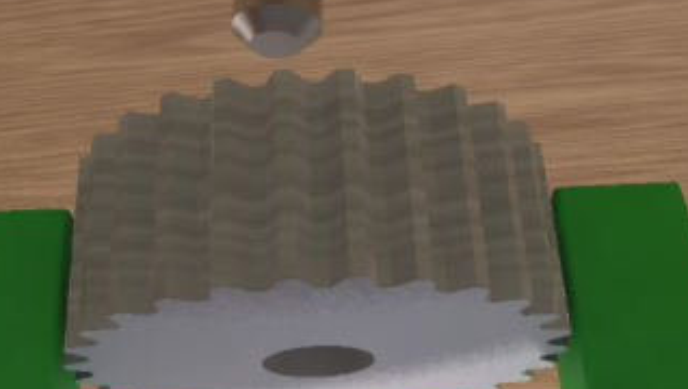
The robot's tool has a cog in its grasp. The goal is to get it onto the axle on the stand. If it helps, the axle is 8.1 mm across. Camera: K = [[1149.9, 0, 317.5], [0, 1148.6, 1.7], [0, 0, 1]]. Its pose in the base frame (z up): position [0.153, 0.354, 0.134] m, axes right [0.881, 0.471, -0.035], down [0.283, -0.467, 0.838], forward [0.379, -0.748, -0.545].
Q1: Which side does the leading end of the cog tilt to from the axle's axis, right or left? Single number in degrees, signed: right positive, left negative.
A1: -4
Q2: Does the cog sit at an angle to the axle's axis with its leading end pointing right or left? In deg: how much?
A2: Left, 4°
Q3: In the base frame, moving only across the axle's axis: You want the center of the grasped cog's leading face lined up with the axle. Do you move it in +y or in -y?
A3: -y
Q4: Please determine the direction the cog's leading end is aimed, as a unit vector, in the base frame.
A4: [-0.07, -0.03, -1.00]
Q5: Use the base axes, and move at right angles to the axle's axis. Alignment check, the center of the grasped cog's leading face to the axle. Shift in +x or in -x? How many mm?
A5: -x, 3.2 mm
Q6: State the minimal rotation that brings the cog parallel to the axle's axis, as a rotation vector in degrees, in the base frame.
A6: [2, -4, 0]
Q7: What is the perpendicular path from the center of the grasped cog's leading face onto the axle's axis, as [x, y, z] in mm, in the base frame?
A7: [-3.2, -1.6, 0.0]
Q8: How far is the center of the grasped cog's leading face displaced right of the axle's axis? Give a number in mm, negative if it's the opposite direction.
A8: 3.6
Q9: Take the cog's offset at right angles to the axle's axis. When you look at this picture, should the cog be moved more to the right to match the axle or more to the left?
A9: left
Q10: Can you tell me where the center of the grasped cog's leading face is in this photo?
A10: (311, 181)
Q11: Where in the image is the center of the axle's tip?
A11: (275, 45)
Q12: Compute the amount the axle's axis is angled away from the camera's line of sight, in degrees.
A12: 59°
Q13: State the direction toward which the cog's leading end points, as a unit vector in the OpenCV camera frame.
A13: [-0.04, -0.84, 0.54]
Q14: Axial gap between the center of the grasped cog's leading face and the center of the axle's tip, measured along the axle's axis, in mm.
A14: 12.8 mm
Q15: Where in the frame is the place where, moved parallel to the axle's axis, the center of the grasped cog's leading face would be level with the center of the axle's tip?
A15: (316, 47)
